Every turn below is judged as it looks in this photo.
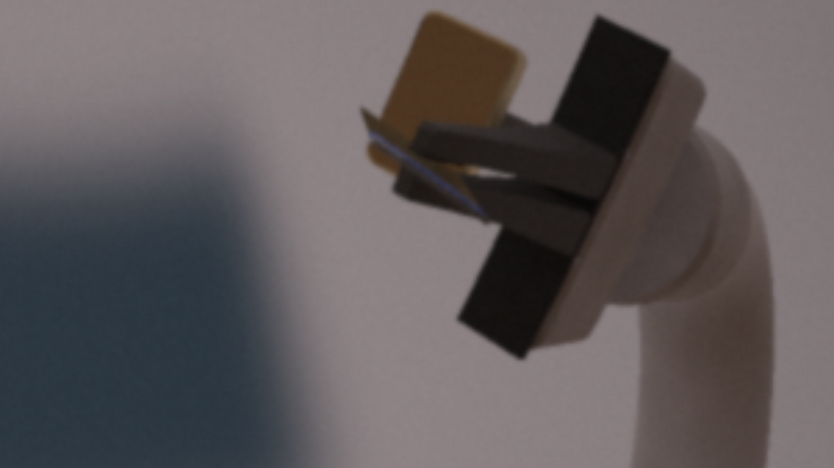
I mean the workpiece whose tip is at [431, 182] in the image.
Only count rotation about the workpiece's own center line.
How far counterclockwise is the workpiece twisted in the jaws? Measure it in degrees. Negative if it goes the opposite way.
-11
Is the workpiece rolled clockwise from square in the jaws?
Yes
